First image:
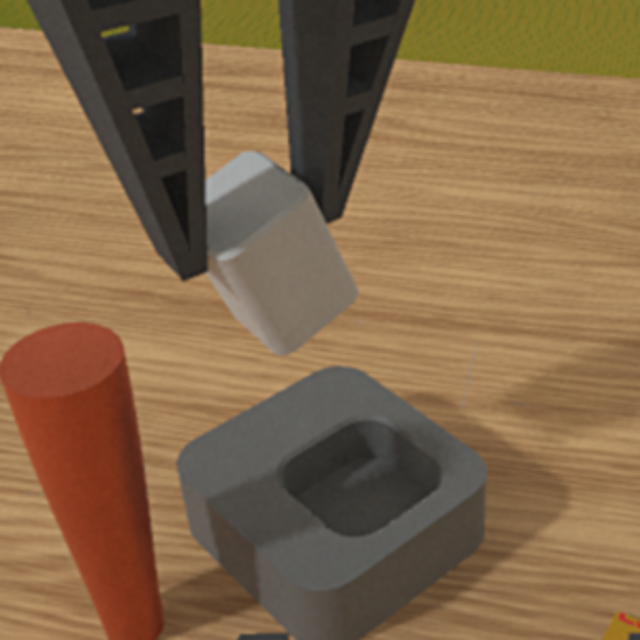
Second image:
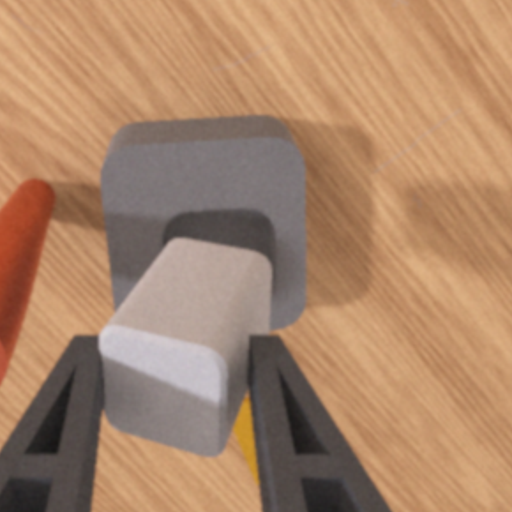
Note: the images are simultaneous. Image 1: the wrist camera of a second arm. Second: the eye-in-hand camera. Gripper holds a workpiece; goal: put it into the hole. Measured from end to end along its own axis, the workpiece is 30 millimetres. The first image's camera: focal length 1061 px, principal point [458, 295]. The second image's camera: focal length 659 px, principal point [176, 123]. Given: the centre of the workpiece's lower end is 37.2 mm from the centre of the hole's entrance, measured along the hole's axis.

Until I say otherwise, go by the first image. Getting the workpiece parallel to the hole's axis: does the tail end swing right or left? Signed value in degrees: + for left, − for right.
-16
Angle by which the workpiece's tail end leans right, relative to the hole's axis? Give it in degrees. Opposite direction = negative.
-16
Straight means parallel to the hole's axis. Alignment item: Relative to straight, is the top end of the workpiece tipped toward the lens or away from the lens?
The top end is tipped 13° toward the lens.
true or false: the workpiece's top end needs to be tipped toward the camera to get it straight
false
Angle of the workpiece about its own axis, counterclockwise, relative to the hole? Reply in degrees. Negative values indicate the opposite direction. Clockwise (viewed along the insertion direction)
-4
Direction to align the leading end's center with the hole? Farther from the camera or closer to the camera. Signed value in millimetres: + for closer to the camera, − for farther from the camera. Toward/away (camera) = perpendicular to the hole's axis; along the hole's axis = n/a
12
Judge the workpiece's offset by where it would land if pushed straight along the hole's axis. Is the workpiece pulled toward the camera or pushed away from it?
pushed
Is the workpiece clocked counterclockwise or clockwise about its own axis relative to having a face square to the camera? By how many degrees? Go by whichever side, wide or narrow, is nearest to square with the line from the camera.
14° counterclockwise
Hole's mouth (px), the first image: [361, 472]
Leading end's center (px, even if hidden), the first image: [296, 303]
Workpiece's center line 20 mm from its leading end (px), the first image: [258, 238]
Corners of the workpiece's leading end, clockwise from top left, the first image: [233, 310], [305, 252], [360, 296], [285, 359]
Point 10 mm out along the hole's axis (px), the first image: [359, 437]
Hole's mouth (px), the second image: [220, 263]
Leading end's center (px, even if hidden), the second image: [218, 289]
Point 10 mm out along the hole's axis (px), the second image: [222, 284]
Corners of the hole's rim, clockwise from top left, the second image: [160, 215], [275, 208], [277, 309], [168, 314]
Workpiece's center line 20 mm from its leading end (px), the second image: [182, 353]
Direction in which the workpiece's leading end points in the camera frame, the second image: [0.36, -0.32, 0.88]
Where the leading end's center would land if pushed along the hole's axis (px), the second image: [210, 208]
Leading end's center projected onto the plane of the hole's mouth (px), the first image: [310, 439]
